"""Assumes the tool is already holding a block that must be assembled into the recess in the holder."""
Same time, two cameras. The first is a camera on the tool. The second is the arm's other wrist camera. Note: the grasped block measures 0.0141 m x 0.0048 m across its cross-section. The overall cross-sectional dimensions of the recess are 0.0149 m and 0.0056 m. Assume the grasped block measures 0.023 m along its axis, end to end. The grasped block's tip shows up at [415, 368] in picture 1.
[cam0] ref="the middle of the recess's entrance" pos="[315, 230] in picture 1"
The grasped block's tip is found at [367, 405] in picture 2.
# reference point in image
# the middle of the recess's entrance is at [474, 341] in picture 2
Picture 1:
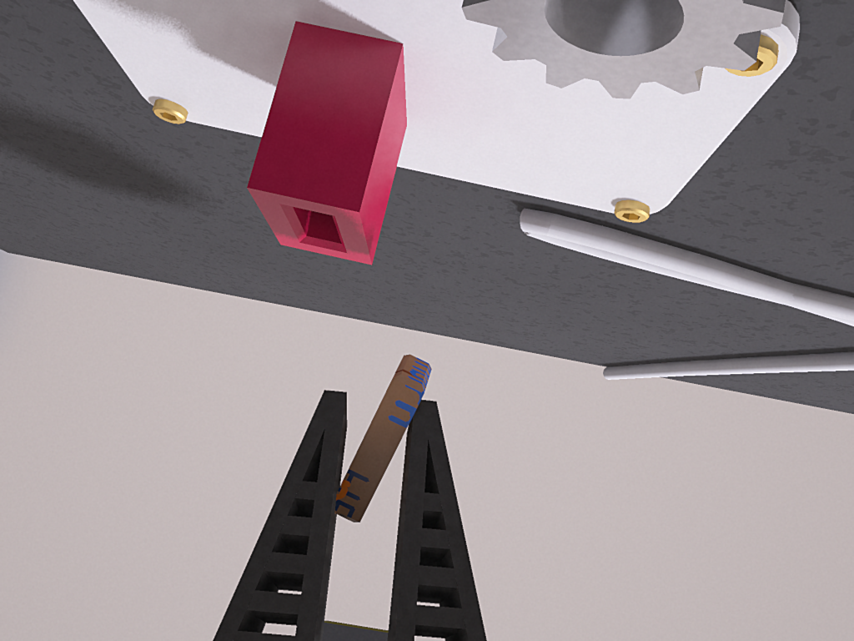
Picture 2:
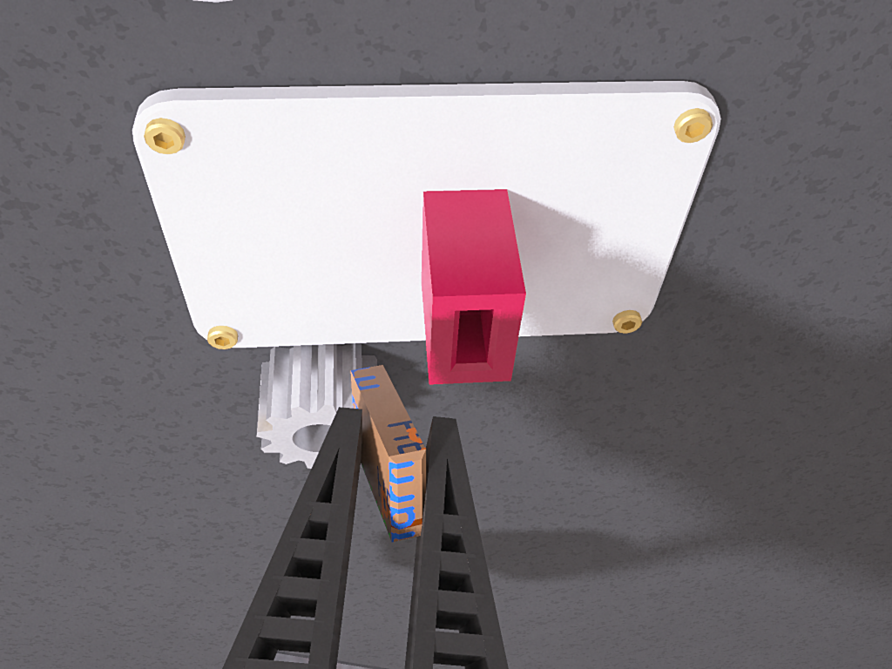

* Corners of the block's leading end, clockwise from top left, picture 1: [410, 354], [428, 363], [421, 384], [400, 374]
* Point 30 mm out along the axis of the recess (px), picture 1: [259, 437]
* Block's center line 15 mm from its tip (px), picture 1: [372, 456]
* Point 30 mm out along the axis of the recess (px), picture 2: [495, 504]
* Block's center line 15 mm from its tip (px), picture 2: [394, 465]
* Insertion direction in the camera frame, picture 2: [-0.08, -0.79, 0.61]
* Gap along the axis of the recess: 15.3 mm
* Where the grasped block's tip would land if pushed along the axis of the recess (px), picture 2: [365, 325]
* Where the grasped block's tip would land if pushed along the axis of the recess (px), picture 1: [439, 268]

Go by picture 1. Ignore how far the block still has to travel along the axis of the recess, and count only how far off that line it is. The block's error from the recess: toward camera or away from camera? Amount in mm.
Away from camera, 3.3 mm.

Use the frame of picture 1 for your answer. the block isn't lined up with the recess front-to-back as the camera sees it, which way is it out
back, away from the camera

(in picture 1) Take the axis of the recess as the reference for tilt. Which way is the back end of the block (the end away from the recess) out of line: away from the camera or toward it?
Away from the camera

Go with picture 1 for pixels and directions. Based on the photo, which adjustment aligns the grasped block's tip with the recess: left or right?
Left

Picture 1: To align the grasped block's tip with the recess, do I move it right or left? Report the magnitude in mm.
18.6 mm left

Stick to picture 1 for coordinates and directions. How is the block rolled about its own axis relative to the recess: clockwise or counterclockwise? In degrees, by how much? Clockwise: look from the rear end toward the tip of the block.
3° clockwise

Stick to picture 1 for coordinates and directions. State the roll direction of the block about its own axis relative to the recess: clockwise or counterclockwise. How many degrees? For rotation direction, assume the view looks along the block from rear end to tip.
3° clockwise

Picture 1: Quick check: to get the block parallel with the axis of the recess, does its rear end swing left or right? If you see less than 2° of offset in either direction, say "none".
Right

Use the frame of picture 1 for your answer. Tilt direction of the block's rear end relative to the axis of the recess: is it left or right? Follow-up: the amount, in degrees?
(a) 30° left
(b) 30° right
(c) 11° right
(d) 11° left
d

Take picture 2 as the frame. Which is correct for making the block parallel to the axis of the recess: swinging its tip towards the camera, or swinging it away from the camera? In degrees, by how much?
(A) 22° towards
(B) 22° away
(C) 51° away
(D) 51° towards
A
